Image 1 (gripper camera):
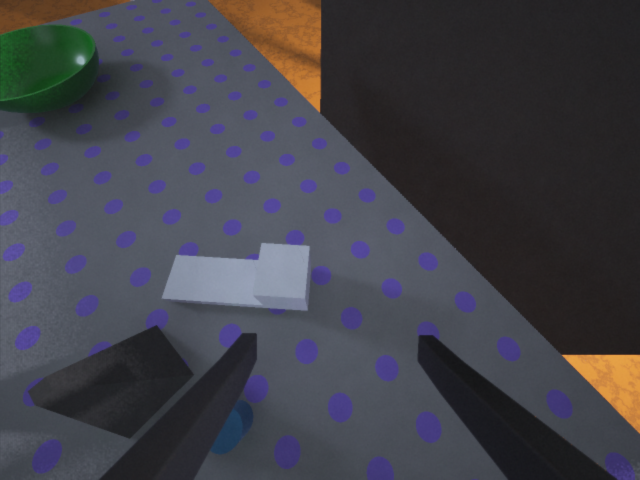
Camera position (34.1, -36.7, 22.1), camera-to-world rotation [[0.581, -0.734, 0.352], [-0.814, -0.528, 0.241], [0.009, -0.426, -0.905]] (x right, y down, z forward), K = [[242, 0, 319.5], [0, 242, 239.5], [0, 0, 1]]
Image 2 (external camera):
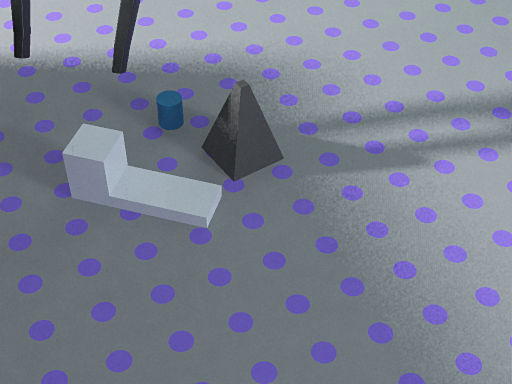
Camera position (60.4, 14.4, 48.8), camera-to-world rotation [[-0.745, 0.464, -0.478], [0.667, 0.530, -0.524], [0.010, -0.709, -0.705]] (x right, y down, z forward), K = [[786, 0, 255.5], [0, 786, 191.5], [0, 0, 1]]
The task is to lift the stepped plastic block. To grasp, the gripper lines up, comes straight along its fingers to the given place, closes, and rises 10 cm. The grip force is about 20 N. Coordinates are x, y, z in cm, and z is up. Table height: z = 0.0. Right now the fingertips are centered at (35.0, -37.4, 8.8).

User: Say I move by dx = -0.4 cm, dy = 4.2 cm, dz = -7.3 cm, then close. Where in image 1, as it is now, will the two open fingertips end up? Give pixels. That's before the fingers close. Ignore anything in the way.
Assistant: (235, 321) and (335, 322)

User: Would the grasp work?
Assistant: No
